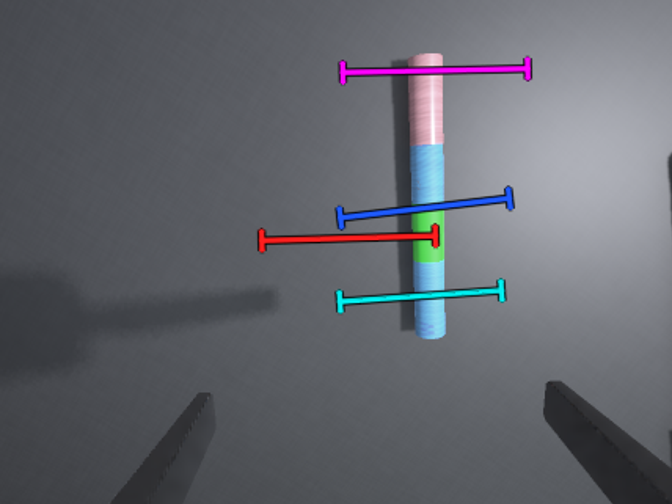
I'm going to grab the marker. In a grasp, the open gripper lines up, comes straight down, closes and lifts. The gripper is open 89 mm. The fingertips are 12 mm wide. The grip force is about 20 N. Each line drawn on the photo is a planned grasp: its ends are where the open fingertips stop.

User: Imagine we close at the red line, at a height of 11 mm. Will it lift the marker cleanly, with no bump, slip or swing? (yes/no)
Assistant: no
